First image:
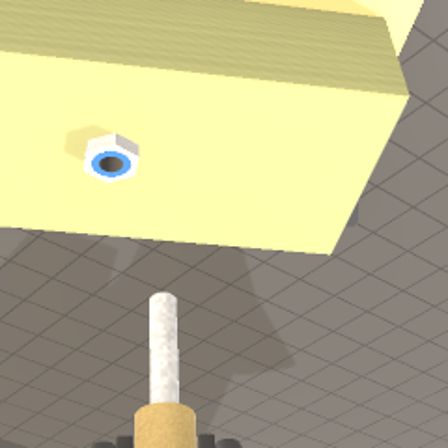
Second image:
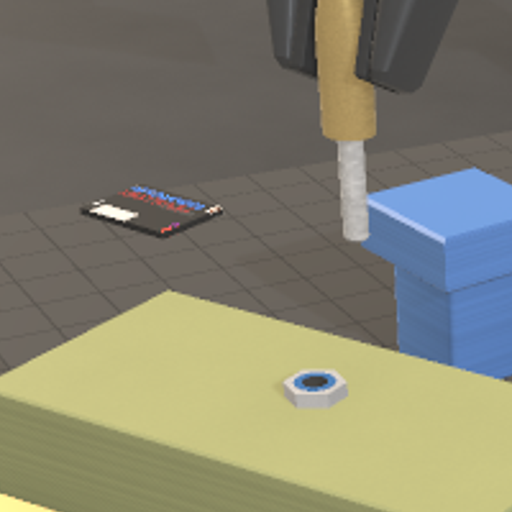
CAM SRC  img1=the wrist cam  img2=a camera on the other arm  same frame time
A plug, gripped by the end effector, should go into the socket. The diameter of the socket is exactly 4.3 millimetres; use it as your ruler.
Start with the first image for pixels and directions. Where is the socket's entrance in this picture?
(111,164)
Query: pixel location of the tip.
(162,296)
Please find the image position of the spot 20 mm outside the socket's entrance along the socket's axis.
(107,264)
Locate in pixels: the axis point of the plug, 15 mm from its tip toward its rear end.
(164,394)
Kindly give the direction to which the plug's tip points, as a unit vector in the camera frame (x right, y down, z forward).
[-0.02, -0.64, 0.77]
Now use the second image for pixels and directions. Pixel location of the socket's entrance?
(315,381)
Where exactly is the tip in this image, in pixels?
(356,239)
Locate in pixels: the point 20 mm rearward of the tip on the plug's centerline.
(348,119)
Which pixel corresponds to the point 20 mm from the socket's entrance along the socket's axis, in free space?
(306,272)
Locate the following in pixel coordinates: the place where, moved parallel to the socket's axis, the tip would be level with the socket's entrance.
(366,386)
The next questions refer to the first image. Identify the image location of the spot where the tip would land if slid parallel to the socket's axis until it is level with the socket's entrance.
(160,157)
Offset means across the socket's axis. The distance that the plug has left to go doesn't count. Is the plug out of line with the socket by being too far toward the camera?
Yes
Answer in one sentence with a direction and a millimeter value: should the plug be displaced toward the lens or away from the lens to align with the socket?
It should be displaced 1.8 mm away from the lens.
